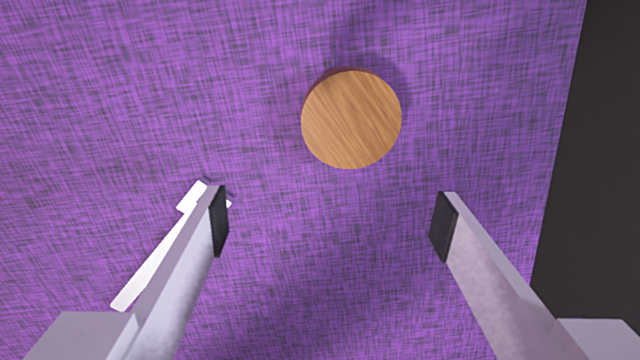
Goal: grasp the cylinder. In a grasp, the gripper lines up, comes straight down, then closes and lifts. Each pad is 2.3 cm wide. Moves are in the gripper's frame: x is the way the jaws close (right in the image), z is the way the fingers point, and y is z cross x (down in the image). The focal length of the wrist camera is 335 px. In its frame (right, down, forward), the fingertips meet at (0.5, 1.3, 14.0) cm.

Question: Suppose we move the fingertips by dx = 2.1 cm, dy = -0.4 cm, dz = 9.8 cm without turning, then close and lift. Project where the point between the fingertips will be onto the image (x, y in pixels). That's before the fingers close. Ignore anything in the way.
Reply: (356, 129)

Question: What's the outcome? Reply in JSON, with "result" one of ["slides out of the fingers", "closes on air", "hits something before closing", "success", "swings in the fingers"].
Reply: {"result": "closes on air"}

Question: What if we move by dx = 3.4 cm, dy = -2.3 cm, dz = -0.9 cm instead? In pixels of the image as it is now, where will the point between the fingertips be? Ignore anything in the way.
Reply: (428, 174)

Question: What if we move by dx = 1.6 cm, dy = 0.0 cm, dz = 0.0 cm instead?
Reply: (368, 212)
